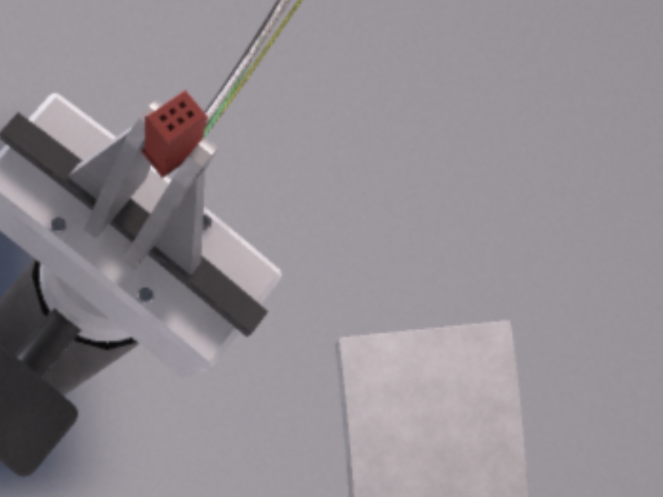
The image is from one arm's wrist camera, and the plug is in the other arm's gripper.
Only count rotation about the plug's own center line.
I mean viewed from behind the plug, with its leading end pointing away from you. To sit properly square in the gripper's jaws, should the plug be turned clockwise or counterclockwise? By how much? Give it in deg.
Clockwise, 15 degrees

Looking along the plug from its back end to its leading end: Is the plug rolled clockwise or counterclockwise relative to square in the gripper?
Counterclockwise

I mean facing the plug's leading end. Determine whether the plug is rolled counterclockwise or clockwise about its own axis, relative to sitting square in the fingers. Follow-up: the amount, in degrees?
Clockwise, 15 degrees
